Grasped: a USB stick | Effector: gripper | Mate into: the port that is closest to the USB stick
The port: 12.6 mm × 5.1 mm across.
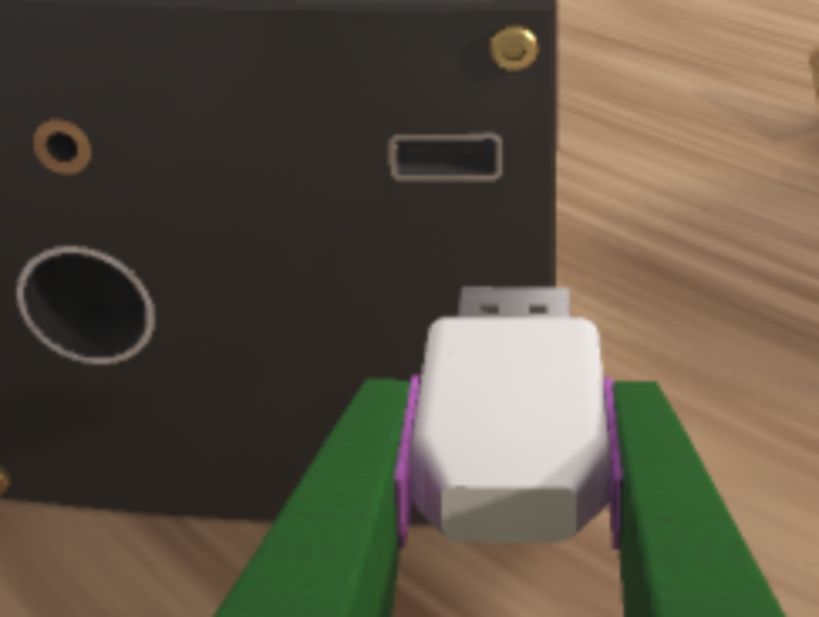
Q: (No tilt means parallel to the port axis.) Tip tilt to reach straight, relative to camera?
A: 7° toward the camera.
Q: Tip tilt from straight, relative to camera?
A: 7° away from the camera.
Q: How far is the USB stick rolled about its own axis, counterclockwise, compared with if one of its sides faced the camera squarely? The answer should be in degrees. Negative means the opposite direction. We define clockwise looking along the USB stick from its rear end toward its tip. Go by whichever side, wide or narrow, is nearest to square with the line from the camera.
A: 2
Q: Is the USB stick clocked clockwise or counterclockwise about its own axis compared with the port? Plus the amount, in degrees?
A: 0 degrees
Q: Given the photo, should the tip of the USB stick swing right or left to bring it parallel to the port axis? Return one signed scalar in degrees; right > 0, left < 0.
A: -3
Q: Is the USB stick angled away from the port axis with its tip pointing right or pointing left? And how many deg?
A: right, 3 degrees
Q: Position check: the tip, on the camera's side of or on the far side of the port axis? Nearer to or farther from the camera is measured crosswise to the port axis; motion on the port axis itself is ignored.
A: far side
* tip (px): (514,304)
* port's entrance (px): (446,157)
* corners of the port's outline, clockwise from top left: (394,139), (497,138), (497,174), (396,175)
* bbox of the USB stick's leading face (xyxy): [460, 286, 568, 321]
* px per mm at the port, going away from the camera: 7.0
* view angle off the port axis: 27 degrees
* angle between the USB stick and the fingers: 0 degrees
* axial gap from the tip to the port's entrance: 22.6 mm
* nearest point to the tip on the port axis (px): (445,249)
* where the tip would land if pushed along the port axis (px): (506,208)
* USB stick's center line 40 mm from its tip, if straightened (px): (535,546)
